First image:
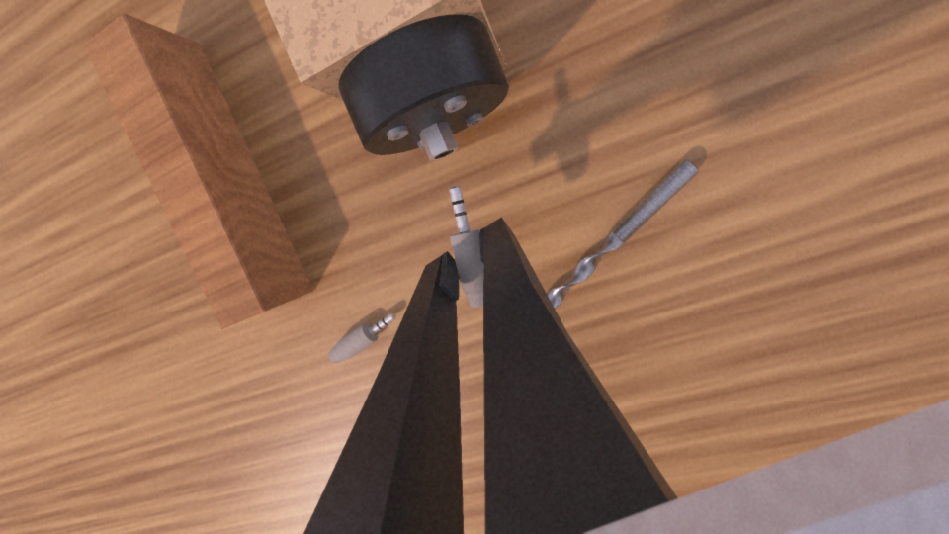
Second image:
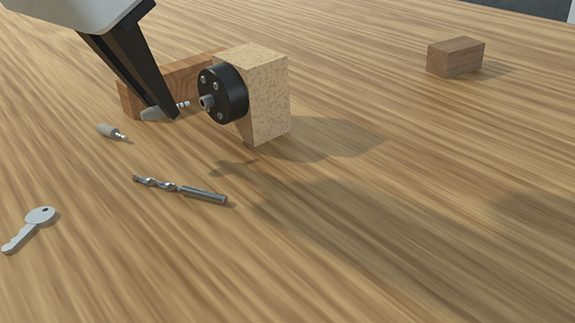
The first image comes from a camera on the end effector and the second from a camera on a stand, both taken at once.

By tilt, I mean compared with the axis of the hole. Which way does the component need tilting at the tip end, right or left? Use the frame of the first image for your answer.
Left
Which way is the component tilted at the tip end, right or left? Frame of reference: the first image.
Right
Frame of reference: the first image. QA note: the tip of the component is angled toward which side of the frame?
Right
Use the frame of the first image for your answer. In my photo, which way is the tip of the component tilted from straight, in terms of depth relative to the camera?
Toward the camera
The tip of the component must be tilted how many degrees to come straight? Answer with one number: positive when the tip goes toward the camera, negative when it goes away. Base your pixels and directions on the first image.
-2°
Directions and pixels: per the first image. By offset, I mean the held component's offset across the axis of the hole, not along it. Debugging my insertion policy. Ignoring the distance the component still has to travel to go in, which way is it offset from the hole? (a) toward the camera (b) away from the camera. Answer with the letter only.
a
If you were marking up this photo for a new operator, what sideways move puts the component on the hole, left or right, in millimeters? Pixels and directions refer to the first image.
Right, 0.8 mm
